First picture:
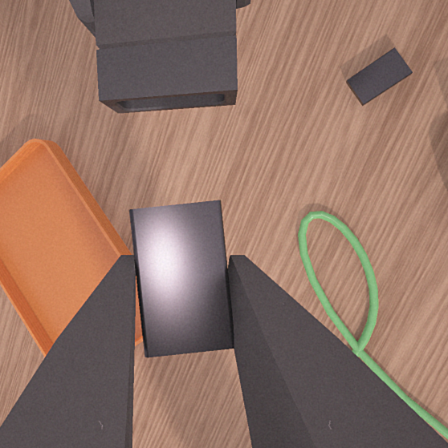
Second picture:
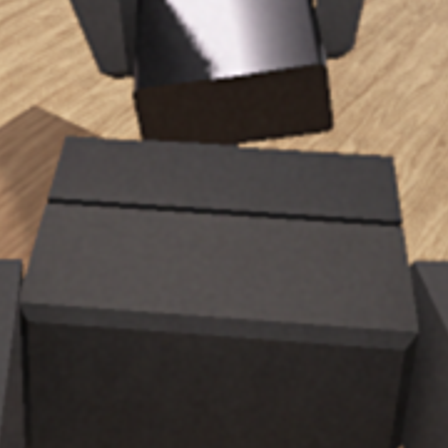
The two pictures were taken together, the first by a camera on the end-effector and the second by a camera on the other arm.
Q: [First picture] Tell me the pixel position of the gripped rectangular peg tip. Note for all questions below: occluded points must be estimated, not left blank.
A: [173, 205]

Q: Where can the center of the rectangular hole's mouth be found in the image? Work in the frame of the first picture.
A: [171, 102]

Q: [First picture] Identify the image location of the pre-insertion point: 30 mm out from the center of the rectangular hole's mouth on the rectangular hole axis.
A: [176, 244]

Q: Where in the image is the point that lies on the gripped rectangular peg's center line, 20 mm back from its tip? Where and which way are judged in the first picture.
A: [183, 296]

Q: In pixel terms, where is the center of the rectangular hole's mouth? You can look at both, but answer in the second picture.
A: [222, 225]

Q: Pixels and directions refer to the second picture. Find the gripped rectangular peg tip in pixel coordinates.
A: [233, 111]

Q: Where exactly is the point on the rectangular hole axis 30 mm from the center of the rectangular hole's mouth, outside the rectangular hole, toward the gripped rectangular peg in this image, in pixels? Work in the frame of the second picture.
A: [234, 68]

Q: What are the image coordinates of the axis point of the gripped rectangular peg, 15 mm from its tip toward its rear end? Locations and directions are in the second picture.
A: [228, 39]

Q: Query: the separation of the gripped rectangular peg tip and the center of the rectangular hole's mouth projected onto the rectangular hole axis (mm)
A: 21.4

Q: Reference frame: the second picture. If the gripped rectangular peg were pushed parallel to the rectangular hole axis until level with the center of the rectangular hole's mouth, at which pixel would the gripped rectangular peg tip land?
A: [225, 229]

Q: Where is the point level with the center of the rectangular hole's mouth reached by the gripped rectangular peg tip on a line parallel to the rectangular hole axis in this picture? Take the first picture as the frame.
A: [170, 103]

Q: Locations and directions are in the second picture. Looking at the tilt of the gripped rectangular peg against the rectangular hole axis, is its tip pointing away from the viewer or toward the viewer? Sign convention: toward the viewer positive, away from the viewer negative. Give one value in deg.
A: -3

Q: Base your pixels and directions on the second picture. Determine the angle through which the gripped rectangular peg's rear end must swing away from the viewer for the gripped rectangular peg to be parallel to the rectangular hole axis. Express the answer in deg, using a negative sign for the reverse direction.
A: +3

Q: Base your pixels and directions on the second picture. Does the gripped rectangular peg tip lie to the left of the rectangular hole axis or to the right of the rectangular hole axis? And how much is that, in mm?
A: 0.2 mm right

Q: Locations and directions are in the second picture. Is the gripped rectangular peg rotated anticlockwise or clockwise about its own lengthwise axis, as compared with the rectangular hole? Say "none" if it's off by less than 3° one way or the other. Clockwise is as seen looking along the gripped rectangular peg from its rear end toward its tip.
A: clockwise
